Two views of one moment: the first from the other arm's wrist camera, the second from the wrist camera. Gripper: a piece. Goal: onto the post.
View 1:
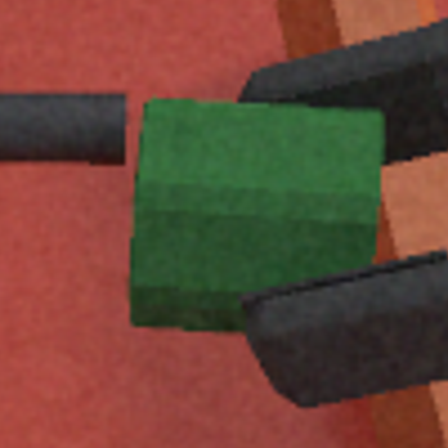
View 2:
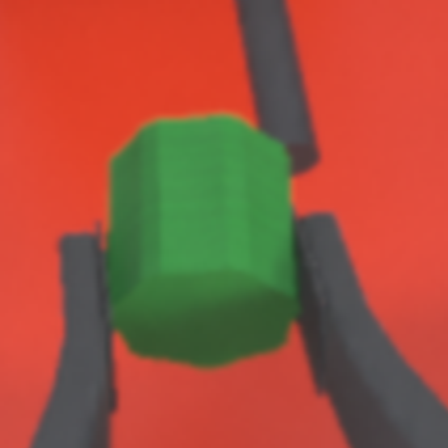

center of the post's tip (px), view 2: (292,161)
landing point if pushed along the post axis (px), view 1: (126,209)
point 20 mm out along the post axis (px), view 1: (341,130)
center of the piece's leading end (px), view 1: (138,209)
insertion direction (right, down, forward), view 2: [-0.05, -0.81, 0.59]
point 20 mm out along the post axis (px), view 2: (321,307)
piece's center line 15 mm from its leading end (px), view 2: (201,275)
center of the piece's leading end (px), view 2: (198,167)
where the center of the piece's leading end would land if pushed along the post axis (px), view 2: (196,159)
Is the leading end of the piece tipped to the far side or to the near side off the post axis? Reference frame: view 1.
far side
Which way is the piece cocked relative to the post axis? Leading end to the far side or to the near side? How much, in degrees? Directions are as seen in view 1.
far side, 4.6°
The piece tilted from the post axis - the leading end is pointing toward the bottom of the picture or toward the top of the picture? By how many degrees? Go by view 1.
up, 3.1°
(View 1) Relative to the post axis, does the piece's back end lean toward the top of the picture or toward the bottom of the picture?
down
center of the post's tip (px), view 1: (125,128)
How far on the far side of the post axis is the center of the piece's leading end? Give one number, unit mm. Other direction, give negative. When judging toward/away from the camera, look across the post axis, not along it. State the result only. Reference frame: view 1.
-8.8
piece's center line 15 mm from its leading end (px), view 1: (306,221)
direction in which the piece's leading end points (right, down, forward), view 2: [0.04, -0.80, 0.60]
